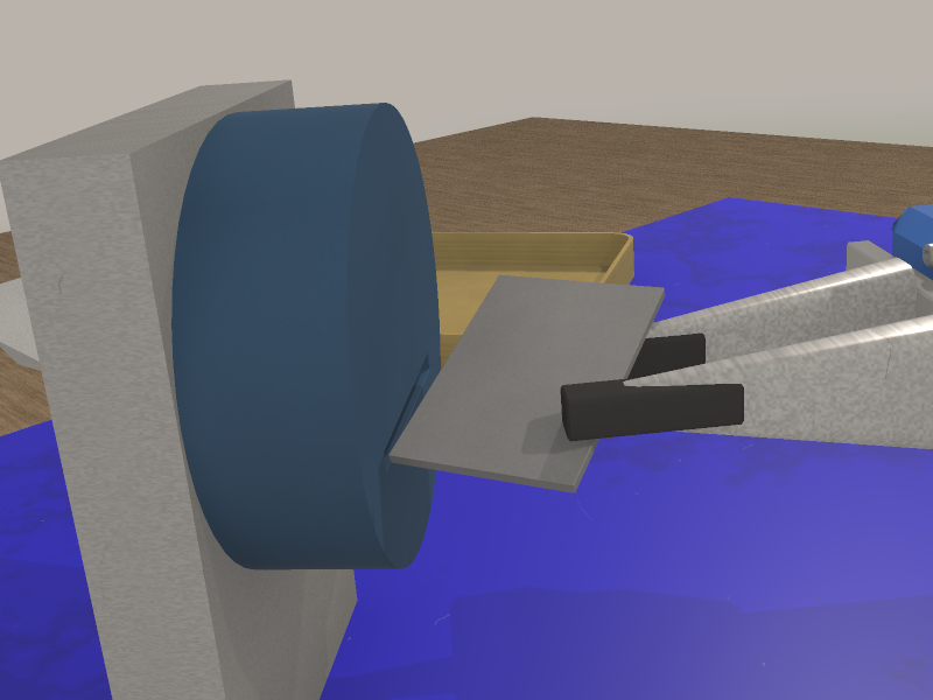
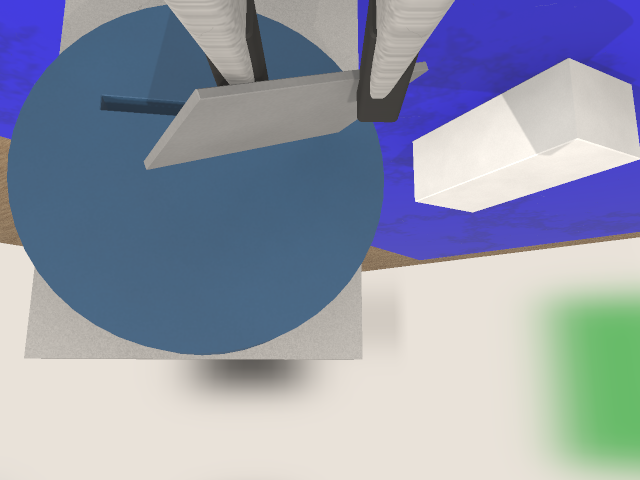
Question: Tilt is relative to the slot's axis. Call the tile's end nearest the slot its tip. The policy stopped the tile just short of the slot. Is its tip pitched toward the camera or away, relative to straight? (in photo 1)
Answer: Its tip is pitched away from the camera.
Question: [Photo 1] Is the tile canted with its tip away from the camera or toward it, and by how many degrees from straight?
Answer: Tip away from the camera, 19°
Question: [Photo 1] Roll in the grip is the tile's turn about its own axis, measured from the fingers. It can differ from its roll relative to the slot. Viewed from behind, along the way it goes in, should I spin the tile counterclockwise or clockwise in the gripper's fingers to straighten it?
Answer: clockwise
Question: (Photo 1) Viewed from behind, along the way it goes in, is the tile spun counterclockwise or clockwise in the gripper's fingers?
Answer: counterclockwise
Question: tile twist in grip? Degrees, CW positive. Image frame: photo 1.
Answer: -22°
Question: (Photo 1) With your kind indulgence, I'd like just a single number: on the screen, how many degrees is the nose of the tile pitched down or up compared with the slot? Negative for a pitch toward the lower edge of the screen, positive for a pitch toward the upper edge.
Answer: +8°
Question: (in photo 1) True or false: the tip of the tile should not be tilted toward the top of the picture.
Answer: True
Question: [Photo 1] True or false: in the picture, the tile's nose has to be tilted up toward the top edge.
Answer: False
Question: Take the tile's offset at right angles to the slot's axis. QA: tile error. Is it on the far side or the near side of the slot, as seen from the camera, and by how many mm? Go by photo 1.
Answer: Near side, 16.0 mm
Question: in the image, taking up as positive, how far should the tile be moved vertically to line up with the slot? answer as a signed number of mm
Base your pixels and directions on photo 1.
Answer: -9.6 mm
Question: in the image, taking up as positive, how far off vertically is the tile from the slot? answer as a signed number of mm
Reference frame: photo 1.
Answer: +9.6 mm
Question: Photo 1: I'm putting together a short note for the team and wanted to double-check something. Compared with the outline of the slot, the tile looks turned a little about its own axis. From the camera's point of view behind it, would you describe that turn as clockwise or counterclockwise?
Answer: Counterclockwise
